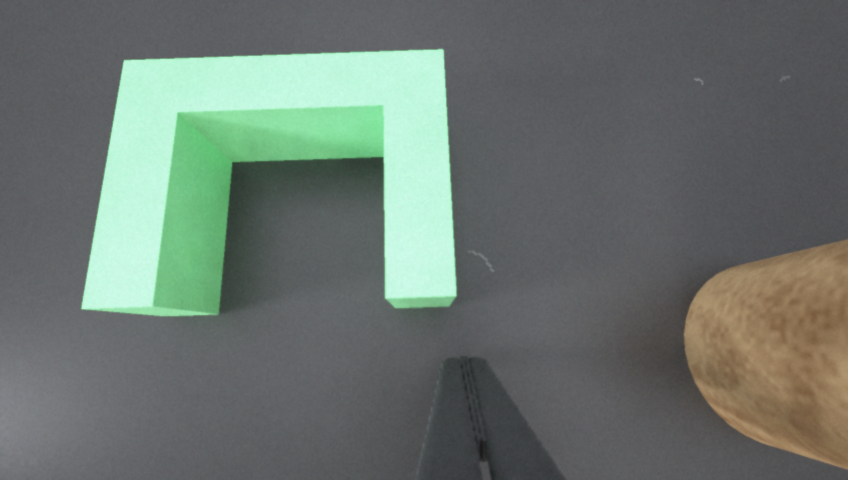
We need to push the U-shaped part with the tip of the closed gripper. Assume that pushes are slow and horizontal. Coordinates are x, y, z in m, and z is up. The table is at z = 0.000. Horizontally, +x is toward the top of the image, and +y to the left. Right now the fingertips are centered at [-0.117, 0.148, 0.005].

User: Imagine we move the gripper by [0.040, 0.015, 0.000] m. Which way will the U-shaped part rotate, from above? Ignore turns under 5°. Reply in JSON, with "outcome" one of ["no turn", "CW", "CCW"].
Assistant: {"outcome": "CCW"}

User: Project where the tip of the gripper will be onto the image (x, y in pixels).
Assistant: [411, 224]

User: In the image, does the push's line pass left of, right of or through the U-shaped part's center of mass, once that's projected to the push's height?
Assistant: Right of it
